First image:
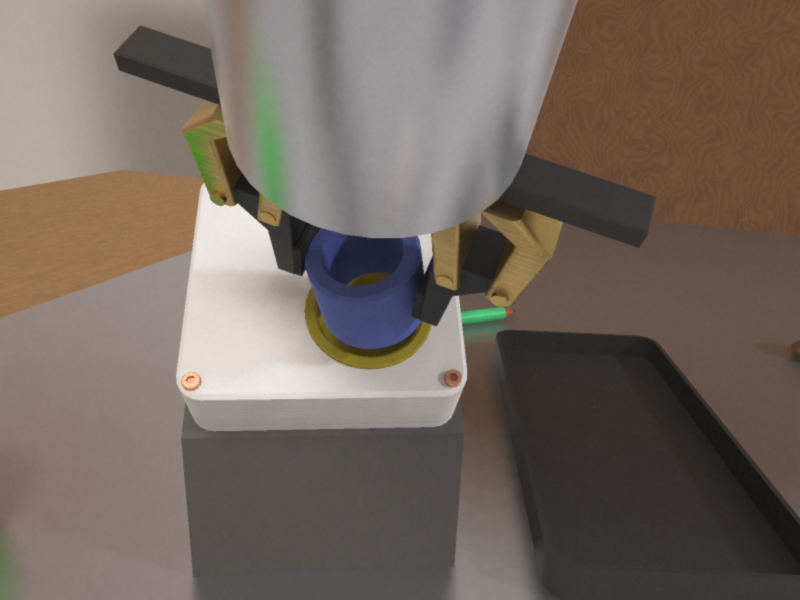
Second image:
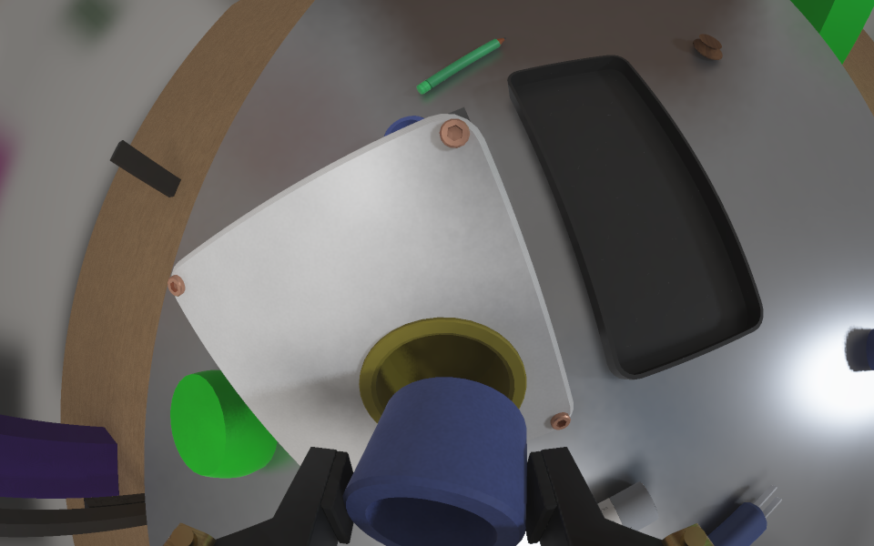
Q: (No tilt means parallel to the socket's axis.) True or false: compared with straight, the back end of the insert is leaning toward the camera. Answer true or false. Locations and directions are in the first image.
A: false

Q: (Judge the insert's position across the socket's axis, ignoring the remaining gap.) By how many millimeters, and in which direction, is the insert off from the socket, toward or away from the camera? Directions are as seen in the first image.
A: 3.8 mm toward the camera

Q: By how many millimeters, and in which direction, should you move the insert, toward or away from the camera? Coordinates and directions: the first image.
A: 3.8 mm away from the camera

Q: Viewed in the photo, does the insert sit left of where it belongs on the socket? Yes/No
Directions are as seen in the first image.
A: No

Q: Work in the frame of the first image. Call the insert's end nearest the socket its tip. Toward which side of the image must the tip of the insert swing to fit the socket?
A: Left

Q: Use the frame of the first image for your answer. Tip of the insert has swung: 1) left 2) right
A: 2

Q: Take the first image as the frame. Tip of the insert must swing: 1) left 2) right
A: 1
